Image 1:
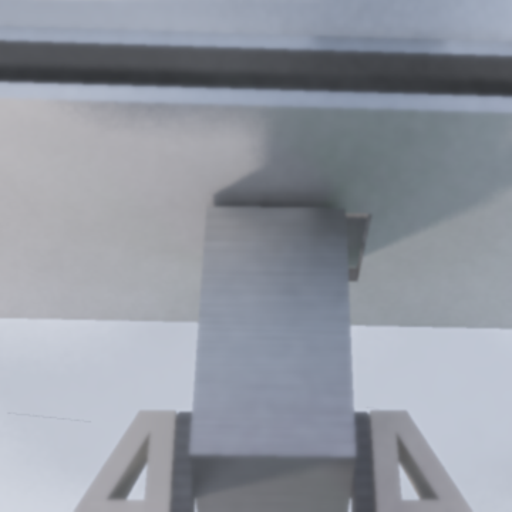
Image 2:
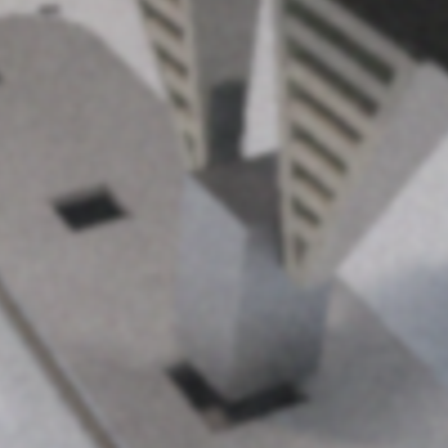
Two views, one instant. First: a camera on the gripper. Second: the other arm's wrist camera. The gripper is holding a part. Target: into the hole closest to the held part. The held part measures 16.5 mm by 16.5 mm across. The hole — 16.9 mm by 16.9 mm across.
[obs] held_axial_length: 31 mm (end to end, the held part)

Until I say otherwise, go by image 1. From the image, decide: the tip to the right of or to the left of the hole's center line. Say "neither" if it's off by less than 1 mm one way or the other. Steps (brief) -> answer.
Tip at [275, 247], hole at [298, 247]
Gap along the axis ≈ 2.0 mm
Pushed straight in, it lands at [275, 233]
Its miss has a component of 22.9 px left
Scale that way ≈ 7.9 px/mm
Offset = 22.9 / 7.9 = 2.9 mm
So: left
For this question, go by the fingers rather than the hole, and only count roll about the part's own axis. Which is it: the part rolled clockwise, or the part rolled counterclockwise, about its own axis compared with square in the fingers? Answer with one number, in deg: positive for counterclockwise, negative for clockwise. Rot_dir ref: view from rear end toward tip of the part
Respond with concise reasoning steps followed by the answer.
Across its tip, its midline runs from [209, 246] to [342, 248]
Square in the fingers, that would run from [209, 246] to [342, 248]
So it's rolled about 0°
So: 0
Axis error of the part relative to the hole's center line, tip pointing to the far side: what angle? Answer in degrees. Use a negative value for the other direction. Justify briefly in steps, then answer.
If it were straight, the part would be seen about 59° from end-on
It's seen about 55° from end-on
Its rear end leans 59 - 55 = 4° to the near side, so its tip points to the far side
So: 4
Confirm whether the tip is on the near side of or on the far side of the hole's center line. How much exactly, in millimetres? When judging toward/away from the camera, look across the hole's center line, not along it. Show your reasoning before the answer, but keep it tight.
Image 1: tip at [275, 247], hole at [298, 247]
Image 2: tip at [244, 356], hole at [235, 384]
Let g be the gap along the axis, d the offset away from image 1's camera, and s the offset to the right in image 1
s ≈ -2.9 mm
In image 1 it looks -0.1 mm out along the axis: 0.86 g + 0.51 d + 0.01 s = -0.1
In image 2 it looks 1.2 mm across the axis (right is positive): -0.82 d + 0.57 s = 1.2
Solving: g = 2.0 mm, d = -3.5 mm
So: near side, 3.5 mm
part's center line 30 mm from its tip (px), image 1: [272, 483]
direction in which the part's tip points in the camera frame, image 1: [0.01, -0.74, 0.68]
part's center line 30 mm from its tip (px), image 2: [263, 190]
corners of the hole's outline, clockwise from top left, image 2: [161, 368], [256, 337], [311, 401], [213, 435]
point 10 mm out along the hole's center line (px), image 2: [237, 334]
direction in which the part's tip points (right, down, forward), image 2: [-0.03, 0.75, 0.66]
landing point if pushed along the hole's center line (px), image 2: [244, 366]
